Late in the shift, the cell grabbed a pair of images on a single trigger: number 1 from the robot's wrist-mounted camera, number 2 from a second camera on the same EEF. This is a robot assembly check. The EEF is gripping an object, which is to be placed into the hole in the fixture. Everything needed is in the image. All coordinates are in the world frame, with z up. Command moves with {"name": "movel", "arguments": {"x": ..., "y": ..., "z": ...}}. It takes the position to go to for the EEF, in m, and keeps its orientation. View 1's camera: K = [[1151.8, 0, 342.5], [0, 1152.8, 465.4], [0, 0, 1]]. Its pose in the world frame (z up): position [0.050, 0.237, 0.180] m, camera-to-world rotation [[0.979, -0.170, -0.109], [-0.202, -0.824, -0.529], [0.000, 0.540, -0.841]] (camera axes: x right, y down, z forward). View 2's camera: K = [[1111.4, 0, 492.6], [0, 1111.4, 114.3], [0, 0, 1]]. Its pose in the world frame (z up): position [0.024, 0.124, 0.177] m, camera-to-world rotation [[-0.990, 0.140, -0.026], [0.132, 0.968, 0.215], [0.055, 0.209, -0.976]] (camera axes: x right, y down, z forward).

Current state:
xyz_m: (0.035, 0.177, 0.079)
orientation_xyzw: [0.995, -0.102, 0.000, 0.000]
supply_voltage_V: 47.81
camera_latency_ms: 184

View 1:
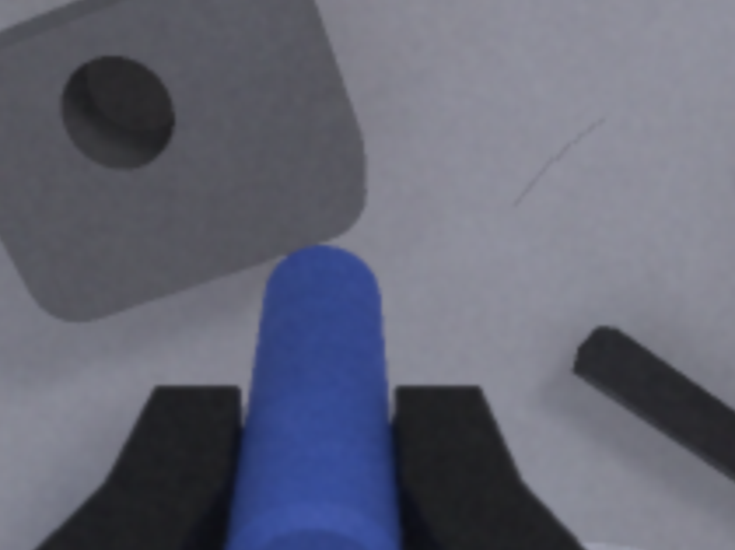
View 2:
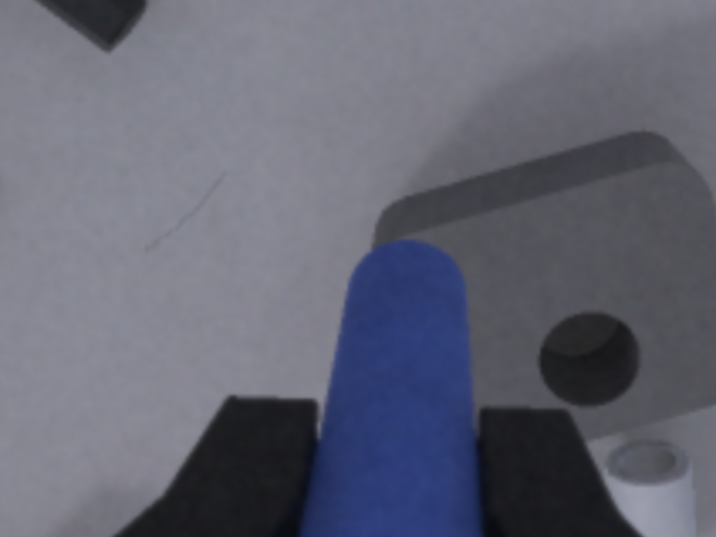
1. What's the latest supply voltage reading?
47.81 V
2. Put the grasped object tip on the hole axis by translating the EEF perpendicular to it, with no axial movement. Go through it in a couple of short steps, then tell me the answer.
Now at (0.035, 0.177, 0.079)
Move by (-0.024, 0.023, 0.000)
x: 0.035 - 0.024 = 0.011
y: 0.177 + 0.023 = 0.200
z: 0.079 + 0.000 = 0.079
Final answer: {"name": "movel", "arguments": {"x": 0.011, "y": 0.200, "z": 0.079}}
